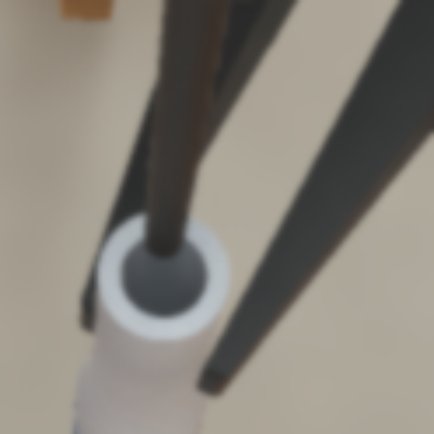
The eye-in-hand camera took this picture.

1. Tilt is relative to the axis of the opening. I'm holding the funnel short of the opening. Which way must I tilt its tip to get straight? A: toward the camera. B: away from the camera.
B
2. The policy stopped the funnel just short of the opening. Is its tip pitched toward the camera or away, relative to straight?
Its tip is pitched toward the camera.
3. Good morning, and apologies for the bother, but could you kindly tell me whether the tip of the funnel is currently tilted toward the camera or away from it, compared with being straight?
Toward
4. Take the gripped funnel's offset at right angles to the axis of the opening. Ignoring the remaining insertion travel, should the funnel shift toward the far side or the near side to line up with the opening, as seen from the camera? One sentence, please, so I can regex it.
It should shift toward the near side.
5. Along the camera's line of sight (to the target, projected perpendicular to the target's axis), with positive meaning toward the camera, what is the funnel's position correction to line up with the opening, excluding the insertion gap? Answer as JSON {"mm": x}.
{"mm": 3.9}
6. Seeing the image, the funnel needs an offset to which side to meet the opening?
The right
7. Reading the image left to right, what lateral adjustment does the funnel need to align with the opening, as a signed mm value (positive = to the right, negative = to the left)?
+0.8 mm
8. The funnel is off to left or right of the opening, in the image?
Left
